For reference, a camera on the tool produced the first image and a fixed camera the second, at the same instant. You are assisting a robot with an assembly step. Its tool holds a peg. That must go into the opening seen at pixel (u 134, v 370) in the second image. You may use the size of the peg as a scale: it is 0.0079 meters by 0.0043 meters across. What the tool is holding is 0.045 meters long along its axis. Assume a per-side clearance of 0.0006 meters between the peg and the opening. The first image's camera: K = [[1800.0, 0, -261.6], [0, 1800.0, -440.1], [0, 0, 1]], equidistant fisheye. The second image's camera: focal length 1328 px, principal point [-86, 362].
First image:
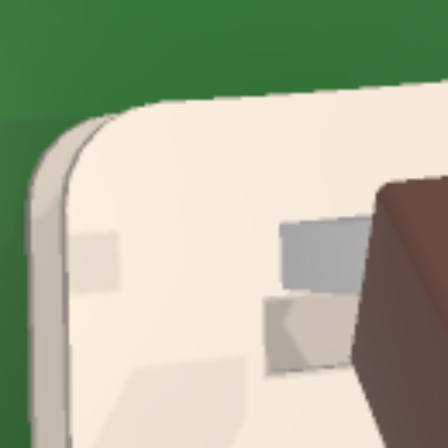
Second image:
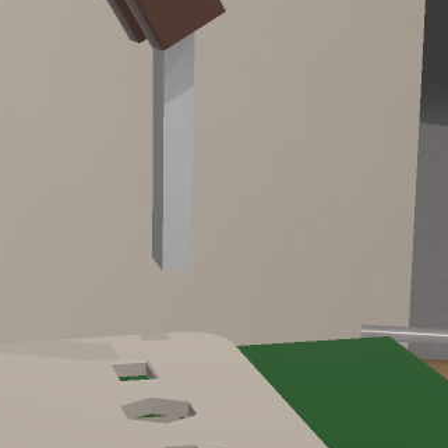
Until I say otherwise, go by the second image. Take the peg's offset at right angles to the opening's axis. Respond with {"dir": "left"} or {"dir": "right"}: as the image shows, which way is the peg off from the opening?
{"dir": "right"}
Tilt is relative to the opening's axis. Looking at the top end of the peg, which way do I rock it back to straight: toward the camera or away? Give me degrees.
Away from the camera, 2.4°
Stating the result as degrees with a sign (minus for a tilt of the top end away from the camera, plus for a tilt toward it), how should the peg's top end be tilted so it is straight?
-2.4°
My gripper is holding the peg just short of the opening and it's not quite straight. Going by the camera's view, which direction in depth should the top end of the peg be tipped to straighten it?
Away from the camera
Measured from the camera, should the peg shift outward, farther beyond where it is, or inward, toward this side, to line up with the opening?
Inward
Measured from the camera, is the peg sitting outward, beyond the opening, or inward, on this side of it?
Outward
